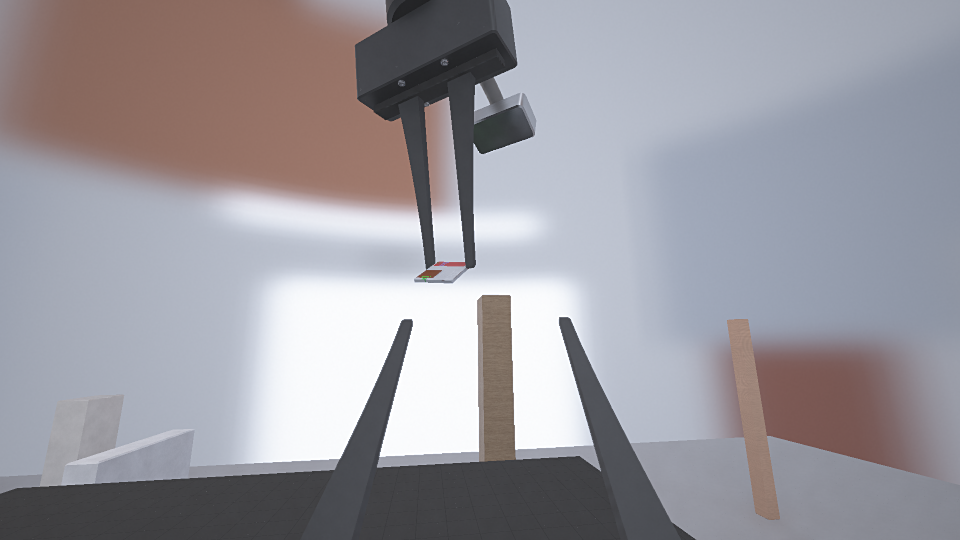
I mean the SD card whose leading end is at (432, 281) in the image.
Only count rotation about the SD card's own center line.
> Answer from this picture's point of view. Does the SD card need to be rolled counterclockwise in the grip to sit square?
Yes
